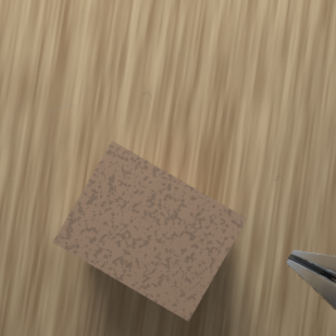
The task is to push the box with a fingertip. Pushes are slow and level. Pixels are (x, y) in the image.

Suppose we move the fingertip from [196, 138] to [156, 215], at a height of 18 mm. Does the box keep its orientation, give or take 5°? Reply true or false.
true
